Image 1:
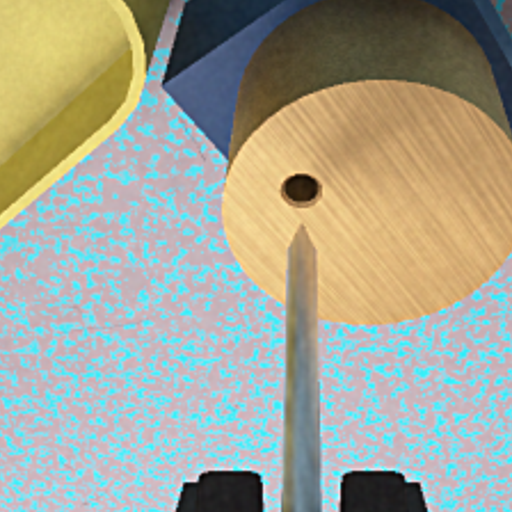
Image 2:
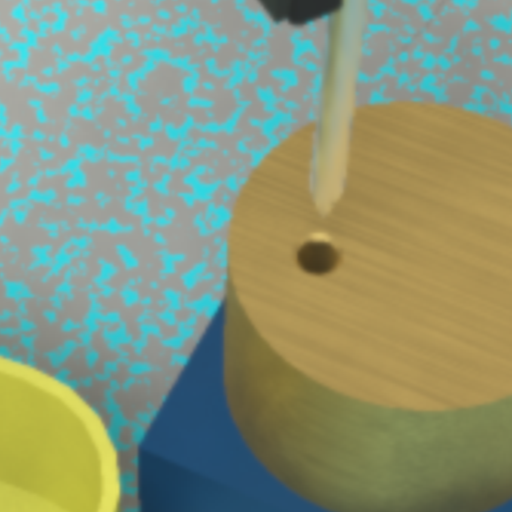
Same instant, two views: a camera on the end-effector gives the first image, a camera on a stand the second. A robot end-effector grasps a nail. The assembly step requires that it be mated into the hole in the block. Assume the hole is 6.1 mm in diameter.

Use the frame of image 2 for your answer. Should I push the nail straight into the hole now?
Yes. It's lined up and straight, so guide it straight in.
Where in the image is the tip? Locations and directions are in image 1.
(301, 224)
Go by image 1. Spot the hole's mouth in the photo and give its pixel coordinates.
(301, 191)
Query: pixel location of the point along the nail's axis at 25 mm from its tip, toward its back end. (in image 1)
(301, 331)
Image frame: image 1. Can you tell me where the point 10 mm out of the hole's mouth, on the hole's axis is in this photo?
(300, 225)
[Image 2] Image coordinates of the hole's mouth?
(318, 254)
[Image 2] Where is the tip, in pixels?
(322, 216)
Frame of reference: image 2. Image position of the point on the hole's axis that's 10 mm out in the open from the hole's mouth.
(321, 214)
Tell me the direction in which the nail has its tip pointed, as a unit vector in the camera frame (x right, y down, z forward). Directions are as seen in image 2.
[0.05, 0.59, 0.80]
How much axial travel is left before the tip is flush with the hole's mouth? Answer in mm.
9.6 mm
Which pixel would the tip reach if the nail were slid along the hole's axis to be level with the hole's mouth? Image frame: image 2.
(319, 254)
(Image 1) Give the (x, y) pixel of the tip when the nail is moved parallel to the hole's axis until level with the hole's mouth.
(302, 191)
